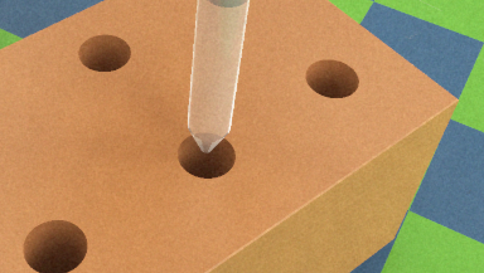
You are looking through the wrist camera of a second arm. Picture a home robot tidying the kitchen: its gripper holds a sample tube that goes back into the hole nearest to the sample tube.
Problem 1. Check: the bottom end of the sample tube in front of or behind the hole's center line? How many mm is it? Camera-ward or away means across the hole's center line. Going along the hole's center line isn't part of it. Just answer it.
Behind, 0.6 mm
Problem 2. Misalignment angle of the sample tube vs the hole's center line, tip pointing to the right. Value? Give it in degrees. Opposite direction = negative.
0
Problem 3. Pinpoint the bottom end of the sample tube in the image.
(206, 148)
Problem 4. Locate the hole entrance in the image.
(206, 155)
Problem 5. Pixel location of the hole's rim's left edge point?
(177, 151)
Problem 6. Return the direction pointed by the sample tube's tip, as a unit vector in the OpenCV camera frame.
[-0.04, 0.64, 0.77]
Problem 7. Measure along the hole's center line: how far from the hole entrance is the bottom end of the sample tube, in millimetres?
1.3 mm
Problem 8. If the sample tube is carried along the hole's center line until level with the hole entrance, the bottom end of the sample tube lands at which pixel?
(205, 152)
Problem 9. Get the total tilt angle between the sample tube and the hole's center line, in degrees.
0°
